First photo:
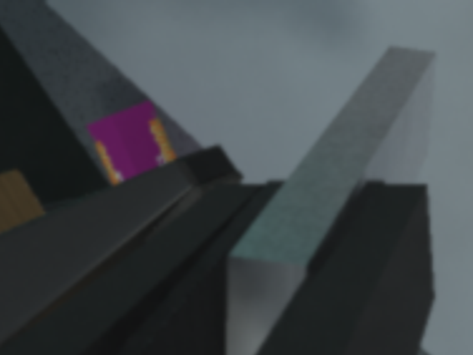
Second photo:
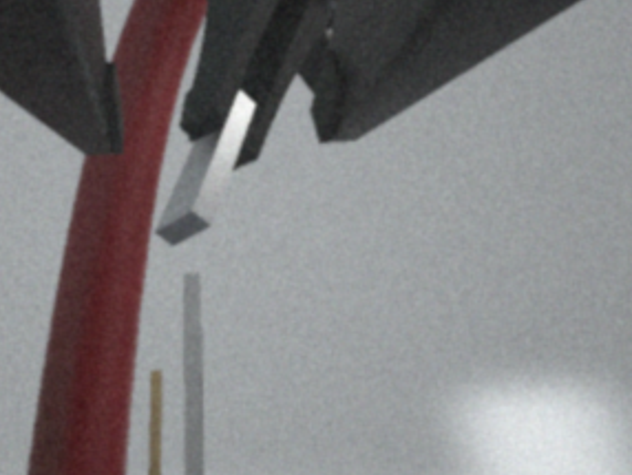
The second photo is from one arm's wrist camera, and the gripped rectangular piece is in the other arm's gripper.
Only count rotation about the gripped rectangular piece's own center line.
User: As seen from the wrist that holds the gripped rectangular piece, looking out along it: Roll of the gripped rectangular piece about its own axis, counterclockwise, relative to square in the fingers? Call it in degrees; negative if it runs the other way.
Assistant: -9
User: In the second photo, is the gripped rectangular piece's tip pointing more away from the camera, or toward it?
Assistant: toward
